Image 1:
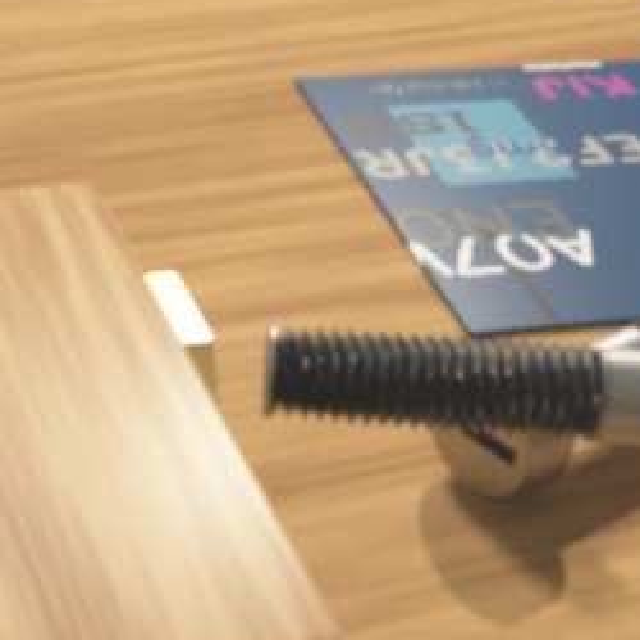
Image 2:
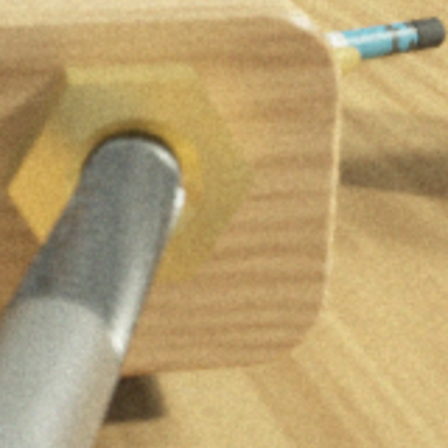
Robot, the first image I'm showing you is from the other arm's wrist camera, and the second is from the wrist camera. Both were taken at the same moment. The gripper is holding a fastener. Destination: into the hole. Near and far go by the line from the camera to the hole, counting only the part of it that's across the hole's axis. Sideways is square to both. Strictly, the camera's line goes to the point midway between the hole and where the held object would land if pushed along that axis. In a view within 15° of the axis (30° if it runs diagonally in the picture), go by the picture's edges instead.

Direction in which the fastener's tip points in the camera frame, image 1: [-1.00, -0.07, 0.02]
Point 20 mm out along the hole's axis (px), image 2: (169, 269)
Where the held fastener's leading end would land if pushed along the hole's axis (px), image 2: (122, 156)
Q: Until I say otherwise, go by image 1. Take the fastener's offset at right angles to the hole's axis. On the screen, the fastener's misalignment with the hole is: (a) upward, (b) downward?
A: (a) upward
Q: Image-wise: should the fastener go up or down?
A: Down
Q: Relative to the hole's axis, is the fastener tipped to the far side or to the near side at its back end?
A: Near side
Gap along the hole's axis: 7.8 mm
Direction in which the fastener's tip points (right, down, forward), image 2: [0.20, -0.33, 0.92]
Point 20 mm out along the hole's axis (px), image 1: (367, 375)
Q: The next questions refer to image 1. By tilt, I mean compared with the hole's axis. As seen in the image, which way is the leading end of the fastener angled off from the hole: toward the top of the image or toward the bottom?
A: top
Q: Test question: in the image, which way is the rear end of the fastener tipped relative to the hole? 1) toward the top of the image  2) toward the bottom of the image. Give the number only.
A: 2
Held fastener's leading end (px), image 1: (265, 370)
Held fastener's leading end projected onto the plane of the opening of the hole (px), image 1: (191, 379)
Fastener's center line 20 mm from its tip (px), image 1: (461, 384)
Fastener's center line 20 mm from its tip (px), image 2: (91, 276)
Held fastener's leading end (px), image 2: (134, 185)
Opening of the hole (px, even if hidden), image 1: (186, 399)
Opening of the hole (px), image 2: (133, 185)
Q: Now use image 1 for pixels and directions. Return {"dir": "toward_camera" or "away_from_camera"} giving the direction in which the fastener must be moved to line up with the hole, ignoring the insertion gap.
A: {"dir": "away_from_camera"}
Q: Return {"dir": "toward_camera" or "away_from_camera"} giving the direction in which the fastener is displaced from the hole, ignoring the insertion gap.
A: {"dir": "toward_camera"}
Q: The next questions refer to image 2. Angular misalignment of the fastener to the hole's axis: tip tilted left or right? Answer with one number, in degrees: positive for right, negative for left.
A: 18
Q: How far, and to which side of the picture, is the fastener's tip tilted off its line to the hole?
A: 18° to the right
